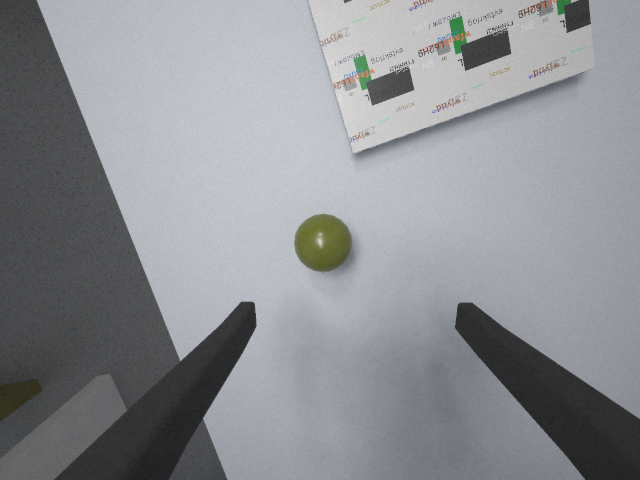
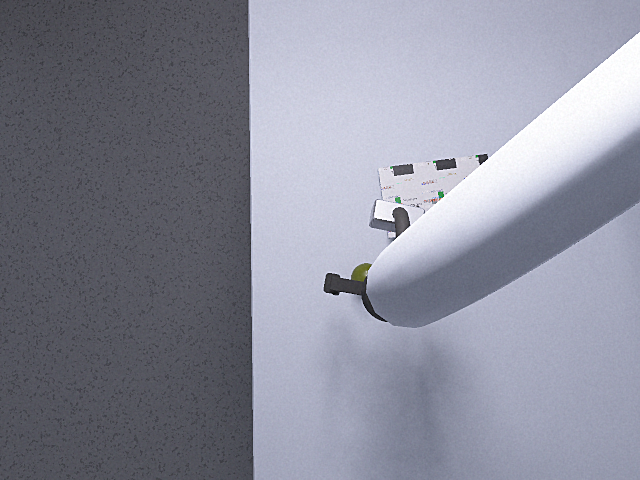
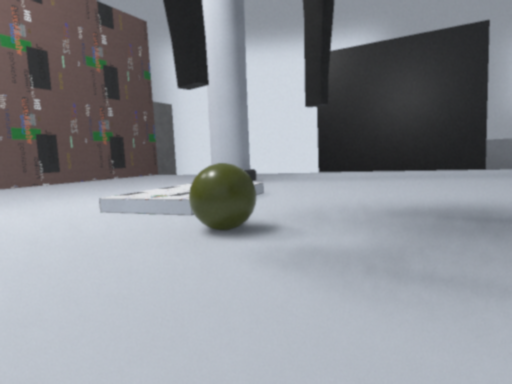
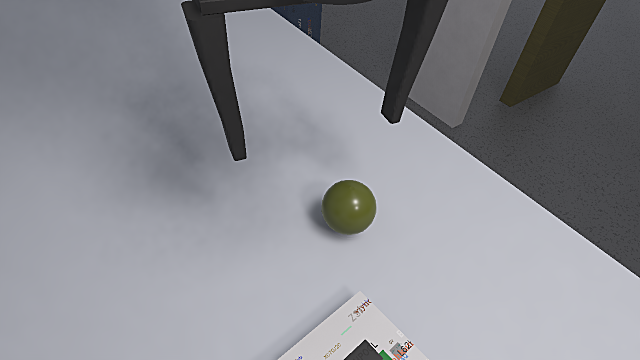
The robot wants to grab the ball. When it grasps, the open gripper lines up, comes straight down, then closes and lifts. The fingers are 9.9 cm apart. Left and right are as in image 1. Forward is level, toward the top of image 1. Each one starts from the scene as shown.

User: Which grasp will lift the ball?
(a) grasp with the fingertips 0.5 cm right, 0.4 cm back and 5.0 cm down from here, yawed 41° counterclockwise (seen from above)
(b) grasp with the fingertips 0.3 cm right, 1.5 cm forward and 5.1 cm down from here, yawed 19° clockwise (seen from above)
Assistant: (b)

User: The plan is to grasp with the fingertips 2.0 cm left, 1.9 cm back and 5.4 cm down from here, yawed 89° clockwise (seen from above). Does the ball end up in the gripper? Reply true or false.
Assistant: false

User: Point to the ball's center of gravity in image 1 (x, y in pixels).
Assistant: [323, 242]

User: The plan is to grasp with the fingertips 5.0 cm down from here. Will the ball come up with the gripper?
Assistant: No

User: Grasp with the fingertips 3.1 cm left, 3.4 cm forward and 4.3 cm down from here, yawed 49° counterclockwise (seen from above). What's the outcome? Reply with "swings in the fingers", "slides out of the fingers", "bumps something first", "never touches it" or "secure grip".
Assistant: slides out of the fingers

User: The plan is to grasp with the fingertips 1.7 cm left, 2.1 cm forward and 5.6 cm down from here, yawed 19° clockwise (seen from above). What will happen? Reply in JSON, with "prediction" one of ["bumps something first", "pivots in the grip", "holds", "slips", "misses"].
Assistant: {"prediction": "holds"}

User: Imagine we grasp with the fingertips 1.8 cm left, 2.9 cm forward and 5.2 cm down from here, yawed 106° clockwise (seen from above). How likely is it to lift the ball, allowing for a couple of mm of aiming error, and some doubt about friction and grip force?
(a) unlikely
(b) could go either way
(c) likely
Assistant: c

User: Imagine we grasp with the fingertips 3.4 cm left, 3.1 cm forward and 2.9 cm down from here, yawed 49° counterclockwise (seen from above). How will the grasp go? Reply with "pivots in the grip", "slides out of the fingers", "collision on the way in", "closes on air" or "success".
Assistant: closes on air

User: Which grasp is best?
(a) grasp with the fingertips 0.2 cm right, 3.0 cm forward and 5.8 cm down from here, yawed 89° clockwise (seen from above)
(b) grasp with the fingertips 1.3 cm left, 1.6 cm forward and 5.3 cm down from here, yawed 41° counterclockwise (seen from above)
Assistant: (b)
